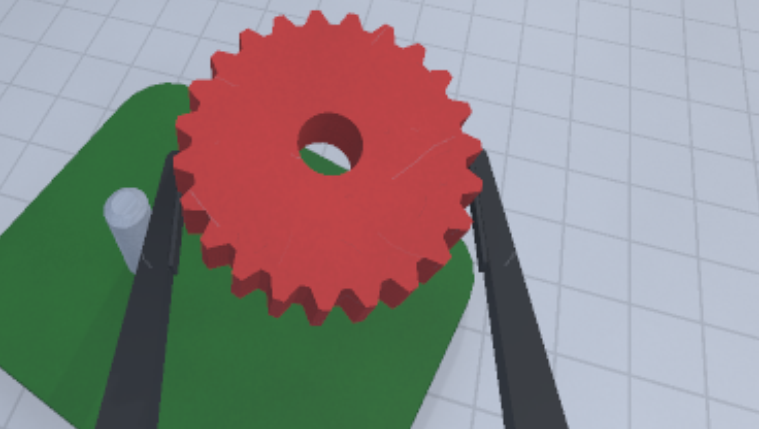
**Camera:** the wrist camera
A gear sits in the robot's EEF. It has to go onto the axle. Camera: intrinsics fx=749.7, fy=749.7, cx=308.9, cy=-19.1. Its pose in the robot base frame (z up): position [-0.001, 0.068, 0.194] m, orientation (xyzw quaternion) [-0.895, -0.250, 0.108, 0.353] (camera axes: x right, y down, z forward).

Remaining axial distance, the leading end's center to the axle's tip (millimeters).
11.9 mm
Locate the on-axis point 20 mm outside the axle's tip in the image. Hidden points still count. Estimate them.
[100, 145]
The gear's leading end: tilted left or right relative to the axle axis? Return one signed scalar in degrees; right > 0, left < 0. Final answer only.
-3
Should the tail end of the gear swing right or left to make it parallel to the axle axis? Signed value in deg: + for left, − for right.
3
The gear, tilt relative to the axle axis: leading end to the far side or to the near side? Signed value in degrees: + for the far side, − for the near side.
11
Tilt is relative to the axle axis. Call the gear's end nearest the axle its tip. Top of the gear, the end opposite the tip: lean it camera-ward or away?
Away
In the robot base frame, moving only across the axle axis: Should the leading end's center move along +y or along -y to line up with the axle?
-y
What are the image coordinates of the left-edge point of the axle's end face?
[111, 206]
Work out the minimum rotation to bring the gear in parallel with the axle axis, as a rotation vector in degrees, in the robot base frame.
[-5, -11, 0]
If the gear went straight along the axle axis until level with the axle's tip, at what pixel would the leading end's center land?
[321, 204]
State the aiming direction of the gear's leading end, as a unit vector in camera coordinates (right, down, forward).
[-0.09, 0.55, 0.83]
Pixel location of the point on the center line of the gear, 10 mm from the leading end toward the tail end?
[328, 150]
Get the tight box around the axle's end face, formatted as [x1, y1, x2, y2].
[111, 191, 136, 214]
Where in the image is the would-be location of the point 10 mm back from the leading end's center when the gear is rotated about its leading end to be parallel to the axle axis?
[321, 140]
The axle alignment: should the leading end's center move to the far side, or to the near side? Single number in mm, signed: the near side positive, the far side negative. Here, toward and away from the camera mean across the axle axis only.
-10.4
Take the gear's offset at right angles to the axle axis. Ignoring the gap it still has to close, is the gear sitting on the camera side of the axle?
Yes
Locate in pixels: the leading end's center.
[321, 171]
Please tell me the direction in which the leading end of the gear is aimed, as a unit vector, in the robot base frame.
[-0.18, 0.09, -0.98]
